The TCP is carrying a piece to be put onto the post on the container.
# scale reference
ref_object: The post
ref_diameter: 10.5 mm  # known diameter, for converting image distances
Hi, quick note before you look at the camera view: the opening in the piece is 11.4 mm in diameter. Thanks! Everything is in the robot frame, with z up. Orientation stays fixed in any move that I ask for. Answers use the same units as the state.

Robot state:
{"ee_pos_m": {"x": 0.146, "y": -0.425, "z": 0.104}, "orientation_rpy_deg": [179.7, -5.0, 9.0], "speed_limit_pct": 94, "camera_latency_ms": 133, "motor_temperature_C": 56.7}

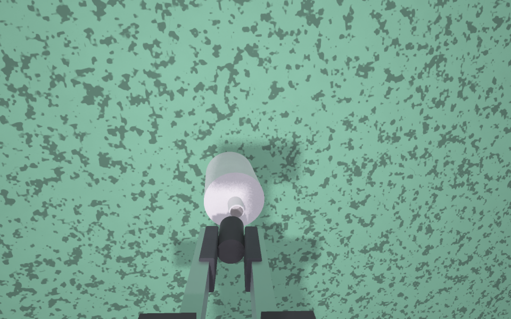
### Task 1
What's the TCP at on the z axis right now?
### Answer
0.104
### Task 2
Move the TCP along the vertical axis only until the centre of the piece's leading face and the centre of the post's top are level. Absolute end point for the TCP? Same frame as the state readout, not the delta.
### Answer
{"x": 0.146, "y": -0.425, "z": 0.088}
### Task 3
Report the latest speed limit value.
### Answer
94%
